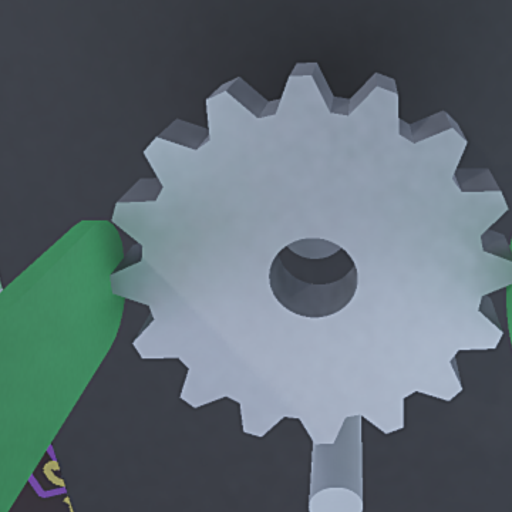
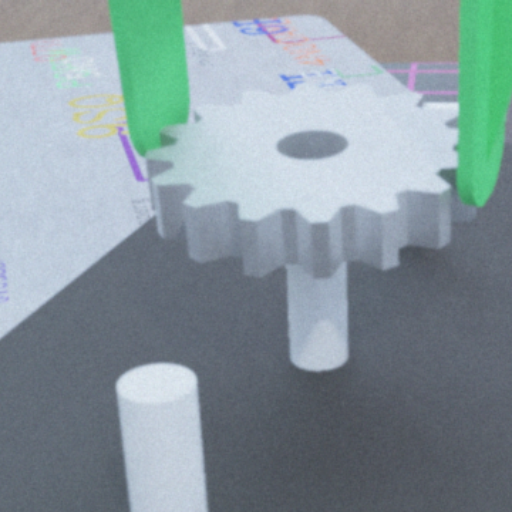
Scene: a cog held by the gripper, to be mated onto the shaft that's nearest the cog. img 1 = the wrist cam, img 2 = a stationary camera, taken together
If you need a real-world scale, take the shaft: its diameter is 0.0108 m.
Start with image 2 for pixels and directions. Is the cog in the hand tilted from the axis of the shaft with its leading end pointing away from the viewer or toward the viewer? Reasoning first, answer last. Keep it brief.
If it were straight, the cog would be seen about 69° from end-on
It's seen about 64° from end-on
Its back end leans 69 - 64 = 5° toward the viewer, so its leading end points away from the viewer
Answer: Away
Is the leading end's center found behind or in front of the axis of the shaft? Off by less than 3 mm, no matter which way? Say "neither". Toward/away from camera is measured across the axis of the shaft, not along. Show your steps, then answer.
Image 2: leading end at [314, 197], shaft at [315, 216]
Image 1: leading end at [318, 248], shaft at [314, 229]
Let g be the gap along the axis, d the offset away from image 2's camera, and s the offset to the right in image 2
s ≈ 0.0 mm
In image 2 it looks 3.4 mm out along the axis: 0.93 g + 0.37 d = 3.4
In image 1 it looks 2.9 mm out along the axis: 0.48 g + 0.76 d + 0.43 s = 2.9
Solving: g = 2.9 mm, d = 2.0 mm
Answer: neither
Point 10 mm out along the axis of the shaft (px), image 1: [311, 262]
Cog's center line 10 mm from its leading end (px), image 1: [313, 278]
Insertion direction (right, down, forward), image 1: [-0.02, -0.42, 0.91]
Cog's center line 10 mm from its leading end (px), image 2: [312, 145]
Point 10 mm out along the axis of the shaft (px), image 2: [313, 163]
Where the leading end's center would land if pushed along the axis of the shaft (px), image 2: [315, 212]
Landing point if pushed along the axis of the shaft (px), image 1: [319, 239]
